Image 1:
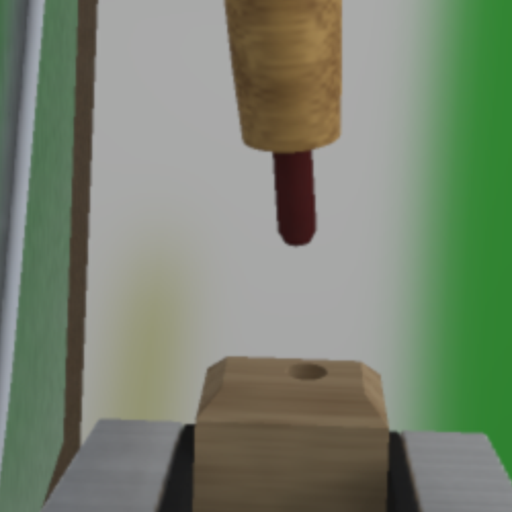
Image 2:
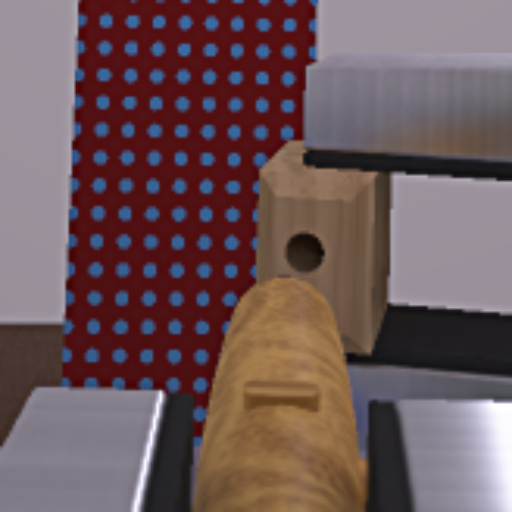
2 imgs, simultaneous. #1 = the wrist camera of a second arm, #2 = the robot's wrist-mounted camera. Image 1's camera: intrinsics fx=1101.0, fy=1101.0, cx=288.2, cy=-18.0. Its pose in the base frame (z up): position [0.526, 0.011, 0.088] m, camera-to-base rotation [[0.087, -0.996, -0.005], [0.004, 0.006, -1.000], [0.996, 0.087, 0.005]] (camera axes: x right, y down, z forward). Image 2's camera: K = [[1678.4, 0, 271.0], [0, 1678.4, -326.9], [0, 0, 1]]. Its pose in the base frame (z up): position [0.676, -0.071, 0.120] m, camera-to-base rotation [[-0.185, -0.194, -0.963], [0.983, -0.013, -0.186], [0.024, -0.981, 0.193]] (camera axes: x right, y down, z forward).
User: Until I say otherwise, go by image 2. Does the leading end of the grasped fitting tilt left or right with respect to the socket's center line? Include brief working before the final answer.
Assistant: Leading end at (284, 292)
30 mm back along its center line: (281, 406)
If it were straight, that would be at (234, 371)
The difference has a component of 45.8 px right
At about 11.71 px/mm, that's 45.8 / 11.71 = 3.9 mm
Its tail end leans asin(3.9 / 30) = 7° that way, so its leading end points left
So: Left
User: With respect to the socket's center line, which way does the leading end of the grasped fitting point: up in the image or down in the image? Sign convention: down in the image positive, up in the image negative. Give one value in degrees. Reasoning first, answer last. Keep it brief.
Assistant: Leading end at (284, 292)
30 mm back along its center line: (281, 406)
If it were straight, that would be at (234, 371)
The difference has a component of 34.9 px down in the image
At about 12.44 px/mm, that's 34.9 / 12.44 = 2.8 mm
Its tail end leans asin(2.8 / 30) = 5° that way, so its leading end points up in the image
So: -5
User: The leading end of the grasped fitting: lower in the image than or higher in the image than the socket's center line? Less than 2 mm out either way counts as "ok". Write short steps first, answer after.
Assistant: Leading end at (284, 292), socket at (304, 252)
Gap along the axis ≈ 13.7 mm
Pushed straight in, it lands at (301, 265)
Its miss has a component of 12.5 px down in the image
Scale that way ≈ 9.44 px/mm
Offset = 12.5 / 9.44 = 1.3 mm
So: ok
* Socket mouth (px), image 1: (306, 371)
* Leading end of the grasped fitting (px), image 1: (297, 240)
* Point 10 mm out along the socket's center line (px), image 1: (309, 276)
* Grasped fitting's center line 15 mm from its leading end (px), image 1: (289, 101)
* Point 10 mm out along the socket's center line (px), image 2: (292, 271)
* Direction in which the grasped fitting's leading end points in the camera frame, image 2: [0.02, 0.05, 1.00]
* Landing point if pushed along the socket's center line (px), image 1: (293, 369)
